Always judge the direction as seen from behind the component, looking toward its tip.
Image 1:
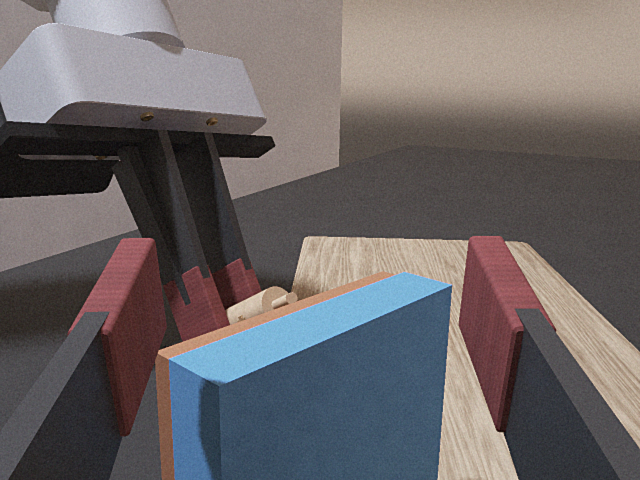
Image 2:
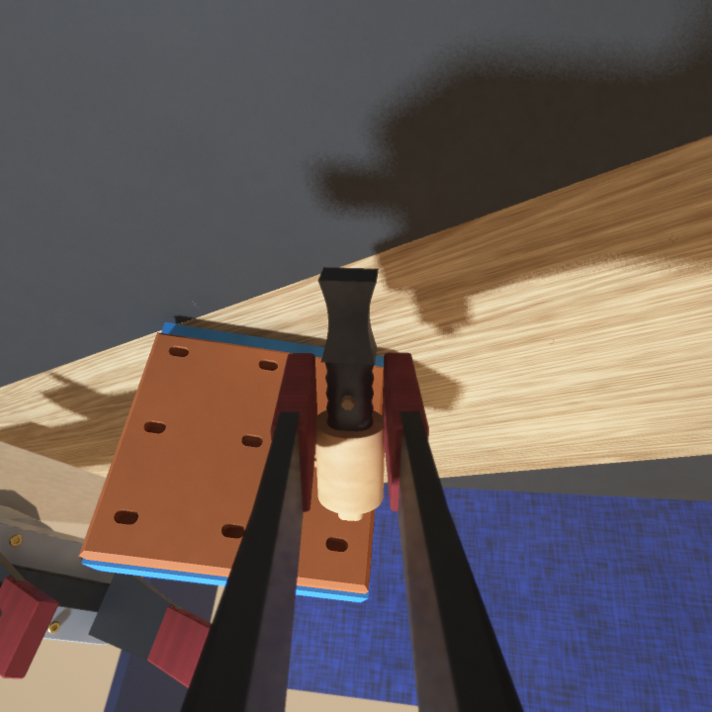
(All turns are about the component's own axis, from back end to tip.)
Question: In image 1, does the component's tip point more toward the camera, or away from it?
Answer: Toward
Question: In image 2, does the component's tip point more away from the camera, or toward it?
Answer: Away
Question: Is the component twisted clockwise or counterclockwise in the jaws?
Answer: Clockwise
